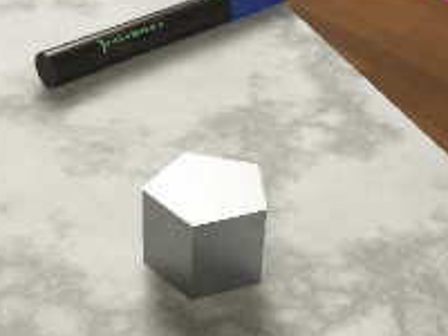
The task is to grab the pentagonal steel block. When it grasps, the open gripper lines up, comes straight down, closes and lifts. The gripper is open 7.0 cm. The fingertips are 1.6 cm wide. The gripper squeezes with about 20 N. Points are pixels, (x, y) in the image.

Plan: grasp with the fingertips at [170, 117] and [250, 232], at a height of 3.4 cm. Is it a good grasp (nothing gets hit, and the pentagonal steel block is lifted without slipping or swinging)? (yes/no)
no
